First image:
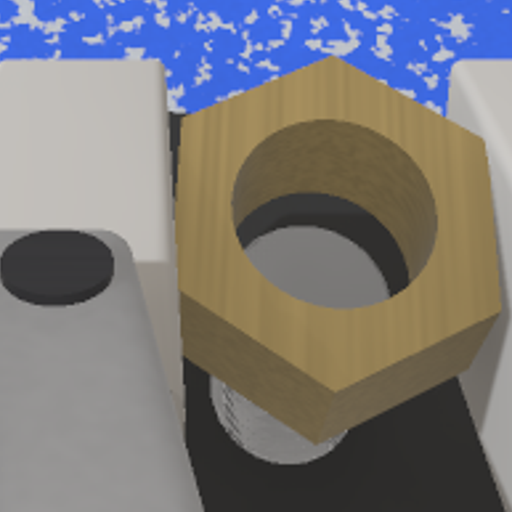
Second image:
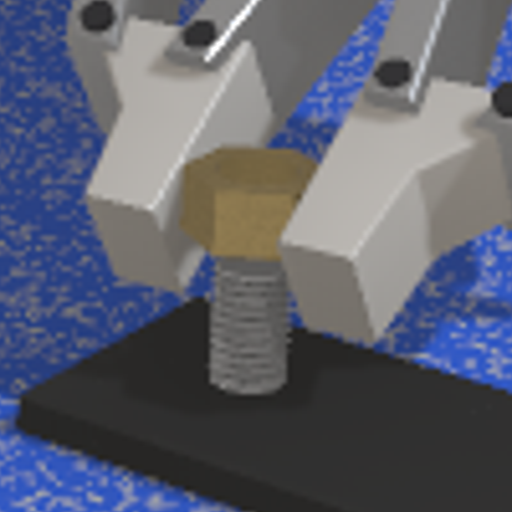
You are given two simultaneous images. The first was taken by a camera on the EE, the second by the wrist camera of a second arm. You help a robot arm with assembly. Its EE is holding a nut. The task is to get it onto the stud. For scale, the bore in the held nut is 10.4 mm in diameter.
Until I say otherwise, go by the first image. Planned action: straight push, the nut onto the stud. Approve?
Yes. It's lined up and straight, so guide it straight on.

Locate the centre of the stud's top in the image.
(308, 301)

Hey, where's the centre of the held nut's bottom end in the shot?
(315, 277)

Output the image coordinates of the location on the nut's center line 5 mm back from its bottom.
(326, 239)

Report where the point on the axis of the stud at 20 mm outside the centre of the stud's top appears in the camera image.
(355, 132)

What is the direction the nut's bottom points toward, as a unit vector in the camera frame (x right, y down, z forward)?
[0.00, 0.61, 0.79]

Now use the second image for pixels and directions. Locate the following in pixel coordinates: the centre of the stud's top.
(252, 262)

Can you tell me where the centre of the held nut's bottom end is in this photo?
(254, 235)

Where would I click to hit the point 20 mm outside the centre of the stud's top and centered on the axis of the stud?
(260, 109)

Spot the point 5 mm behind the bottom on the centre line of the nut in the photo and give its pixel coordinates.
(256, 196)

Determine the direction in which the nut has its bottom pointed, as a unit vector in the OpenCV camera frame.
[-0.03, 0.95, 0.31]

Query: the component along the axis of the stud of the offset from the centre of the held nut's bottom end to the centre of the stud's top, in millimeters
3.6

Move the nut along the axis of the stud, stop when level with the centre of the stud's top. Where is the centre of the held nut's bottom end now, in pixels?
(253, 262)

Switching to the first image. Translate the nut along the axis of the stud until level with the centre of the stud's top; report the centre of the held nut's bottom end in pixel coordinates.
(308, 302)
